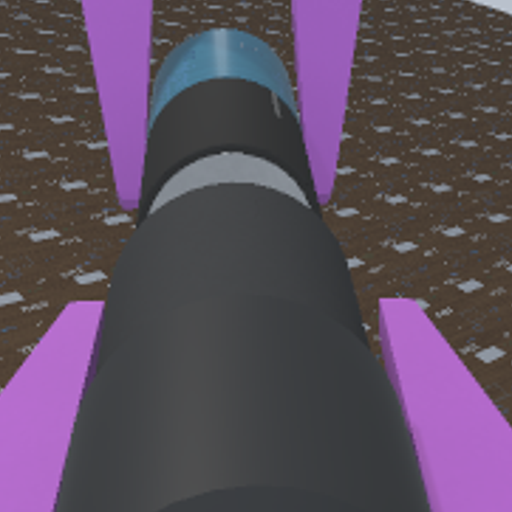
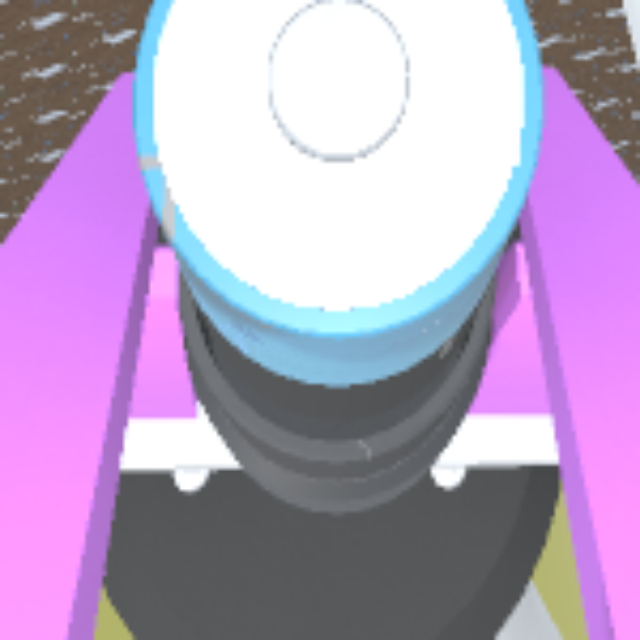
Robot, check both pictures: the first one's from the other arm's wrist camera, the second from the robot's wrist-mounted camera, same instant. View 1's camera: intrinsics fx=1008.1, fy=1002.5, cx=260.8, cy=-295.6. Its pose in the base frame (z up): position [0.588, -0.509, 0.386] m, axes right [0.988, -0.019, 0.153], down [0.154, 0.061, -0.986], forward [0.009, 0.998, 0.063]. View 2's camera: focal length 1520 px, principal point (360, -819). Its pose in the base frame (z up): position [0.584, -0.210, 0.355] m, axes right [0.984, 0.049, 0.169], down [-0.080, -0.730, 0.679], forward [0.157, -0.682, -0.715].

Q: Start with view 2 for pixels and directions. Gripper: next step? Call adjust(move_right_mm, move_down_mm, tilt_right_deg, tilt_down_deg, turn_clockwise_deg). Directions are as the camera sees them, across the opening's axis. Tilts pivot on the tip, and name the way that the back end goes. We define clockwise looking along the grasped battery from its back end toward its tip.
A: adjust(-0.2, -0.4, 0, 0, 0)

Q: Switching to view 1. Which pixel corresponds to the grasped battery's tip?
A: (229, 238)

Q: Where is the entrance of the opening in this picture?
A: (231, 302)

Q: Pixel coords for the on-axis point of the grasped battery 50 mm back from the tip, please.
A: (222, 97)

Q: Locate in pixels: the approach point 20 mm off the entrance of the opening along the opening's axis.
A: (227, 219)

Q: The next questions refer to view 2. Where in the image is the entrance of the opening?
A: (336, 252)

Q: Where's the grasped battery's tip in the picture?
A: (339, 229)

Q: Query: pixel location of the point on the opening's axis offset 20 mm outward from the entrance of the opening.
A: (336, 210)

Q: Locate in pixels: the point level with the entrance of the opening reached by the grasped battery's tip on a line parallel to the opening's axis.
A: (339, 257)

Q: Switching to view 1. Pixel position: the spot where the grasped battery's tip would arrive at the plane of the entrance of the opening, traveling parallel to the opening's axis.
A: (233, 299)
